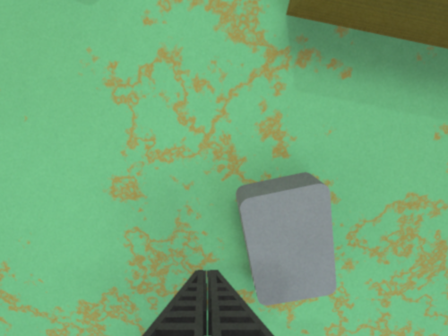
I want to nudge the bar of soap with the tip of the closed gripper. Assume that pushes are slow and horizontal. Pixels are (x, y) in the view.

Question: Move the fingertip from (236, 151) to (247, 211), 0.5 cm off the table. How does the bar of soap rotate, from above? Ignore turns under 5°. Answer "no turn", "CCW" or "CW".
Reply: CCW
